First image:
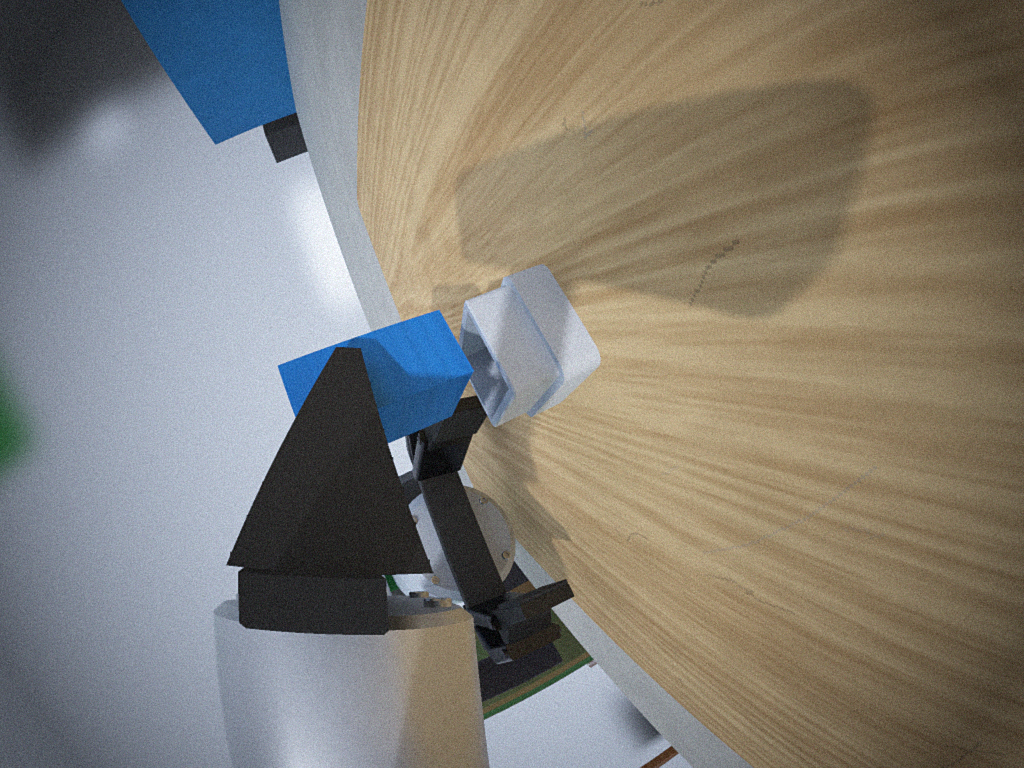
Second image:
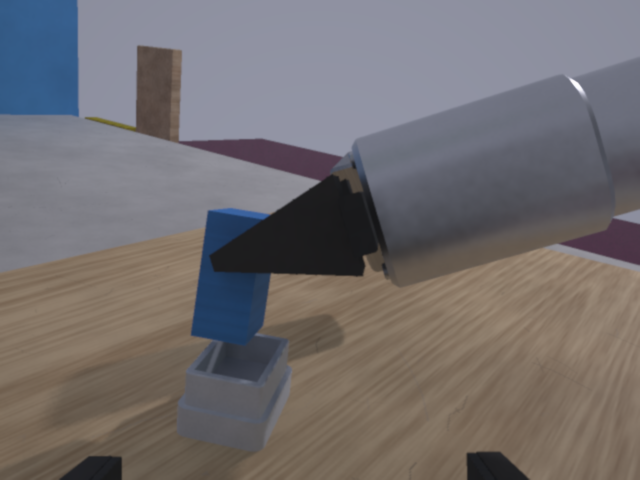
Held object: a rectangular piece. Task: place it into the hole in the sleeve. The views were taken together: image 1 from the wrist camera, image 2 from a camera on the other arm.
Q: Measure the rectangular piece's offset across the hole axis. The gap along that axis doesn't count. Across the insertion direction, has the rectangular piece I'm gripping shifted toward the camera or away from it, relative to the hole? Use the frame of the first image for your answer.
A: It has shifted away from the camera.
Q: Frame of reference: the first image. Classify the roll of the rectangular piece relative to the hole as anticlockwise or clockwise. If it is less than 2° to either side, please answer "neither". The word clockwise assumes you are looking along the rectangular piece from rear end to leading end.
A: Anticlockwise
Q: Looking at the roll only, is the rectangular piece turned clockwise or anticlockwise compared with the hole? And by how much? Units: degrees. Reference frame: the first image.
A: Anticlockwise, 4°
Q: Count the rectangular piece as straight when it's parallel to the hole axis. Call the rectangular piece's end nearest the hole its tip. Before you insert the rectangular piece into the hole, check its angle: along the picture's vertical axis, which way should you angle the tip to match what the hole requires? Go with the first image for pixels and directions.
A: Up
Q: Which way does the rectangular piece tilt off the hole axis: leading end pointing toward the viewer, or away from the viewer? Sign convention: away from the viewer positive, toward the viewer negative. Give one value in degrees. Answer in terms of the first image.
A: 11
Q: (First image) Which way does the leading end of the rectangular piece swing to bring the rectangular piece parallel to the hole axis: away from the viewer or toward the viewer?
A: Toward
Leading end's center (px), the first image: [445, 367]
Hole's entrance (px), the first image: [480, 371]
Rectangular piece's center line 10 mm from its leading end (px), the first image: [410, 380]
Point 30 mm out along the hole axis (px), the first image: [372, 420]
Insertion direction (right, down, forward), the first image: [0.87, -0.40, 0.29]
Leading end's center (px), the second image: [229, 330]
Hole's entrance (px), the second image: [241, 354]
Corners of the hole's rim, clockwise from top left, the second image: [227, 330], [282, 340], [257, 382], [194, 369]
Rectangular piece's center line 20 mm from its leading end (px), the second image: [237, 270]
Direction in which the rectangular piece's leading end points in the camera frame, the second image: [-0.15, 0.98, 0.10]
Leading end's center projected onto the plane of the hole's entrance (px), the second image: [227, 351]
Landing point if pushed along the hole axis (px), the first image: [472, 355]
